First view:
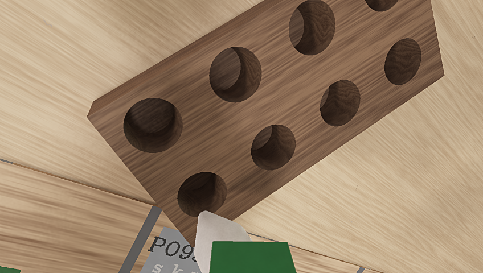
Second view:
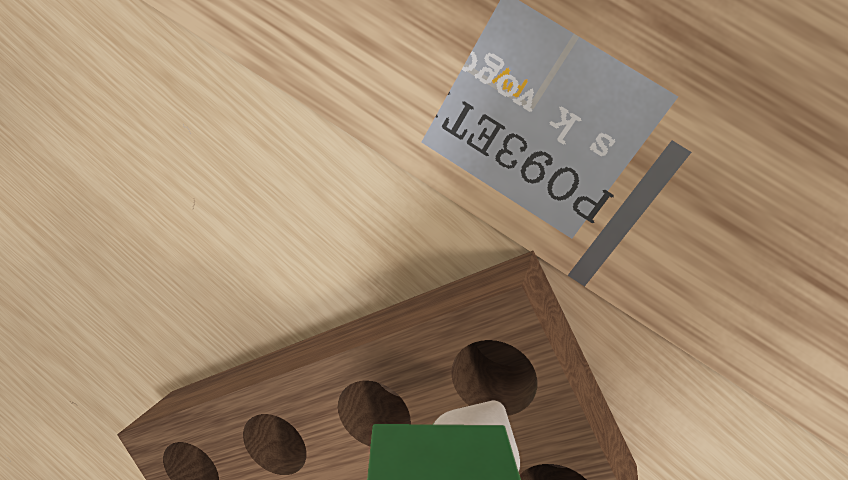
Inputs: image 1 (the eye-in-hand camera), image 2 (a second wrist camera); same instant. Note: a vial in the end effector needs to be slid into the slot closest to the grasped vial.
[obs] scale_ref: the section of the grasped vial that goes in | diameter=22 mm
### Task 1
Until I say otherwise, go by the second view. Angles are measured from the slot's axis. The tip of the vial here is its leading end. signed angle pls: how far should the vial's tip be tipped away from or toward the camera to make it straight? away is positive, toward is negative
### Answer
-3°

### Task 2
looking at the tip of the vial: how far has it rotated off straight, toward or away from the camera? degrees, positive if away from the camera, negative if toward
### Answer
+3°

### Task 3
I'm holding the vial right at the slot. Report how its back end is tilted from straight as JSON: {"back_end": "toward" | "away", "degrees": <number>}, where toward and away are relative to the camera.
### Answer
{"back_end": "toward", "degrees": 3}

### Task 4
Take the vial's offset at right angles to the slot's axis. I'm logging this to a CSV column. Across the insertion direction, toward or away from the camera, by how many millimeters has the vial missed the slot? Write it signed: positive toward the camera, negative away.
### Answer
1.8

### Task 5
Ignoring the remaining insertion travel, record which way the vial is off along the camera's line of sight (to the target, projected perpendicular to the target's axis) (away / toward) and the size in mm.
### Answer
Toward, 1.8 mm

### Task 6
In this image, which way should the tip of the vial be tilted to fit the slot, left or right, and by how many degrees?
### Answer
Left, 7 degrees

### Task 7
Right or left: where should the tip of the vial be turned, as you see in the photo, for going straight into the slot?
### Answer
left

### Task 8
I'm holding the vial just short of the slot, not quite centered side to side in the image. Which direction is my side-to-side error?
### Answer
Rightward.

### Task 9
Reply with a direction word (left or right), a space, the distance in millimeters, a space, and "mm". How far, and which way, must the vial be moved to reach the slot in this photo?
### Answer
left 2.9 mm
